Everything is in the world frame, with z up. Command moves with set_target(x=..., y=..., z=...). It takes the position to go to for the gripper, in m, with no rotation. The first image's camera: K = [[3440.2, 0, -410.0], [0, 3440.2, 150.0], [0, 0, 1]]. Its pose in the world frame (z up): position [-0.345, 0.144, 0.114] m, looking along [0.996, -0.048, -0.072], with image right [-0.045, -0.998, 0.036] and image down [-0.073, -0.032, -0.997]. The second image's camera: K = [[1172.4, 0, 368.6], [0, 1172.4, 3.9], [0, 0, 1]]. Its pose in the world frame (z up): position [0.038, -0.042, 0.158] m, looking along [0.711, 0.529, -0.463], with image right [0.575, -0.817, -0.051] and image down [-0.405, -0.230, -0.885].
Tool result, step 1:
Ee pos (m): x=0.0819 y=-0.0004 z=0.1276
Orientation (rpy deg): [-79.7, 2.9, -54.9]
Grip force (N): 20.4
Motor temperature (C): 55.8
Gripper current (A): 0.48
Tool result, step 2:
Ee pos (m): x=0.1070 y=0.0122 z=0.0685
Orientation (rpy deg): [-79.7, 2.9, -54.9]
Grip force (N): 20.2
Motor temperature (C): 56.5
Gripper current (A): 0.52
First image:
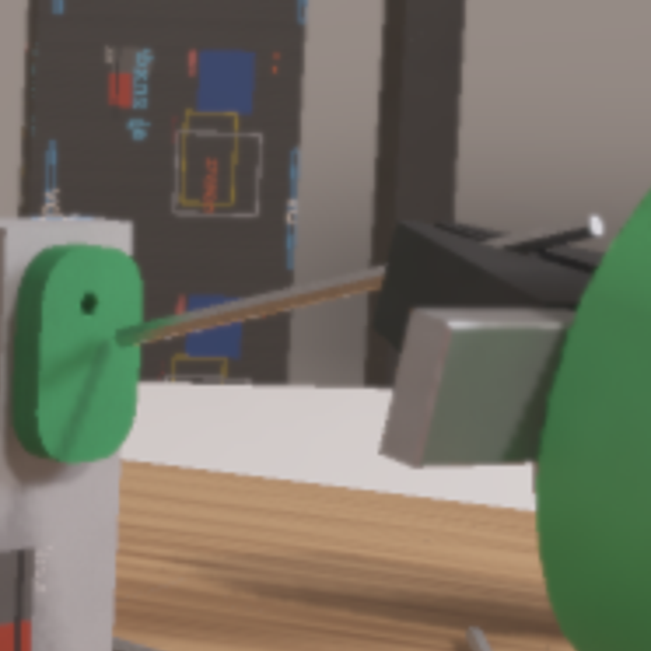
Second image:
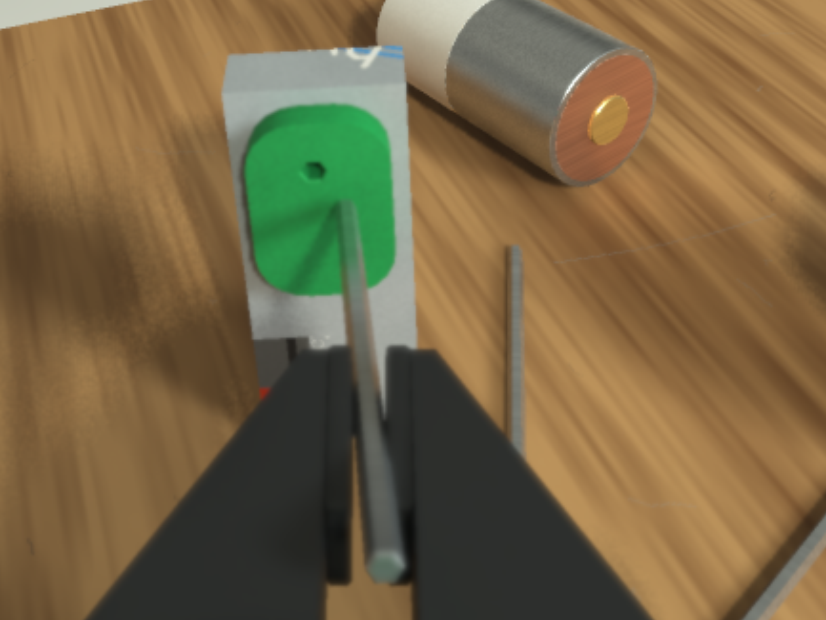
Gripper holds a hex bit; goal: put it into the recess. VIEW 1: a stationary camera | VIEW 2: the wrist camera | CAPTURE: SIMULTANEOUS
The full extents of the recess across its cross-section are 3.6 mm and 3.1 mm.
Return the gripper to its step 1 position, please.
set_target(x=0.0819, y=-0.0004, z=0.1276)

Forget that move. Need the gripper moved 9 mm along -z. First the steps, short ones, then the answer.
Now at x=0.1070 y=0.0122 z=0.0685
Move by x=0.0000 y=0.0000 z=-0.0090
x: 0.1070 + 0.0000 = 0.1070
y: 0.0122 + 0.0000 = 0.0122
z: 0.0685 - 0.0090 = 0.0595
=> set_target(x=0.1070, y=0.0122, z=0.0595)
